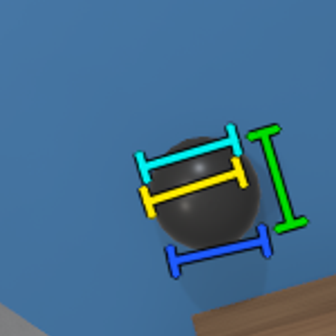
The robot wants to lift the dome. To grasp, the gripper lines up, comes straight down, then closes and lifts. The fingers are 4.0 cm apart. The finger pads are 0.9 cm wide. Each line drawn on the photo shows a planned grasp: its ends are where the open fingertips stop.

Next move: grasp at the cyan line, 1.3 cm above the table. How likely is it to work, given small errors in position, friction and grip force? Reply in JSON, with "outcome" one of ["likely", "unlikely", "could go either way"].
{"outcome": "unlikely"}
